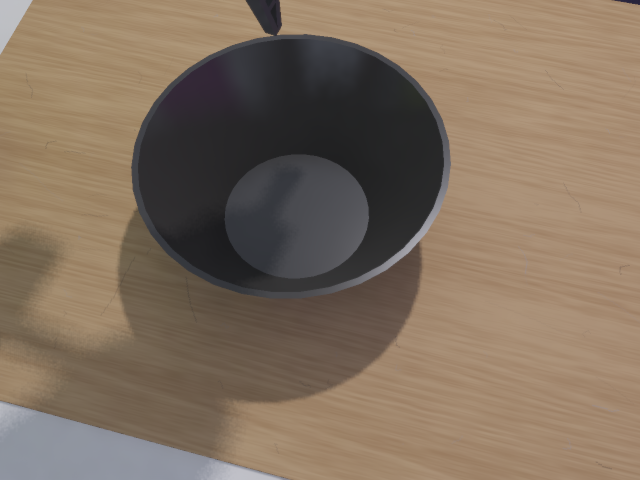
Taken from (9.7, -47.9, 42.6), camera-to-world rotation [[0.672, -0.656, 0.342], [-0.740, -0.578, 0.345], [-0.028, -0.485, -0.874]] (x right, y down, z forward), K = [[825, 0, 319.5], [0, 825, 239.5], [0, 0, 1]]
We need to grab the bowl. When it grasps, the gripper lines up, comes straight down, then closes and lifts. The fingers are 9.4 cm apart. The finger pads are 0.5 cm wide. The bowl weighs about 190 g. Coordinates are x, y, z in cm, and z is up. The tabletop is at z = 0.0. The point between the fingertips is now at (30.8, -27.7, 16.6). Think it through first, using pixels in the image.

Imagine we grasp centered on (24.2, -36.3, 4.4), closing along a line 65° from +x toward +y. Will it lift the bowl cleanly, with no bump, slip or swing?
Open fingertips: (326, 211) and (401, 363)
Their height above the table: 4.4 cm
Way in: clear.
The fingers overlap it by 2.0 cm from their tips.
Width at the pads: 1.4 cm
Once gripped, the pads press on it about 15° from head-on.
Weight: about 190 g
Center of mass: (294, 191), 7.6 cm horizontally from the middle of where it's gripped
That's more twist than the pads can resist.
Answer: No
